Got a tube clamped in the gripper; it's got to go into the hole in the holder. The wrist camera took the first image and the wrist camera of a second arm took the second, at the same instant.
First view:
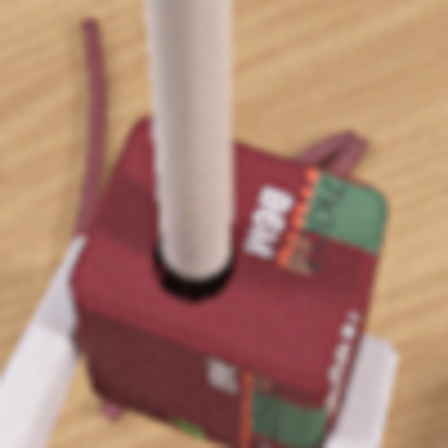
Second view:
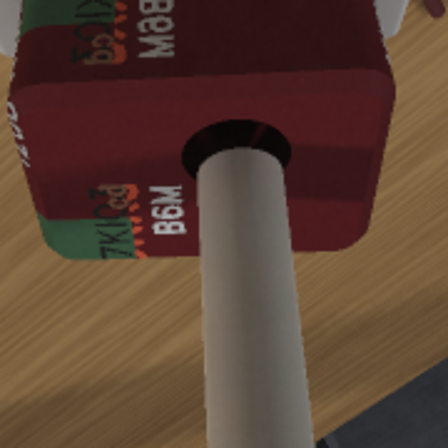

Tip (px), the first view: x=196, y=244
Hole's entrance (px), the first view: x=193, y=262
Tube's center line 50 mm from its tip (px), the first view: x=190, y=71
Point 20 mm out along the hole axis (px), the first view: x=191, y=202
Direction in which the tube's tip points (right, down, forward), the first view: [0.07, 0.60, 0.80]
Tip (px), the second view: x=239, y=175
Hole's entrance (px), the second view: x=236, y=156
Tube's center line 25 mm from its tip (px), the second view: x=256, y=395
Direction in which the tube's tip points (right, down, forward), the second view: [0.01, -0.78, 0.63]
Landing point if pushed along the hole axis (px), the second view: x=239, y=169
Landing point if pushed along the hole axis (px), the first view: x=196, y=247
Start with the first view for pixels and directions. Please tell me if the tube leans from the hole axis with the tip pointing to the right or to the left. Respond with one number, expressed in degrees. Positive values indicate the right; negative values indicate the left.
0.0
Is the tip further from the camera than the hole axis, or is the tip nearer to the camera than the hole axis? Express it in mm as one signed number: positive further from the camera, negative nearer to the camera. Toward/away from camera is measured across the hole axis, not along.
2.2
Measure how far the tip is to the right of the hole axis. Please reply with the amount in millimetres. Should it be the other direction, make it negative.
0.5
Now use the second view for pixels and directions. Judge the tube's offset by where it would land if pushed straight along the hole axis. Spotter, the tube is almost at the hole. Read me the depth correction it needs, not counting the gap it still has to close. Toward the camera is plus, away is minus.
+2.3 mm
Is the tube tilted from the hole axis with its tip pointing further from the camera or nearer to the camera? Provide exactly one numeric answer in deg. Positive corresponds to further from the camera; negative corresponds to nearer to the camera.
0.0
